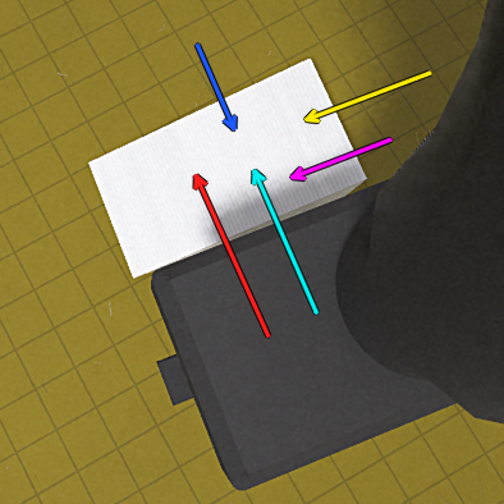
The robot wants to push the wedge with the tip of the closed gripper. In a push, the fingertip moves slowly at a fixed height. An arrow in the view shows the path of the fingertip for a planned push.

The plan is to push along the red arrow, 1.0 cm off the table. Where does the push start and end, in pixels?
From [268, 335] to [196, 176]

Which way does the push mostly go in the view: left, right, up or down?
up

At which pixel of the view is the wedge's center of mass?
[247, 163]

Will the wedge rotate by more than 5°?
Yes.
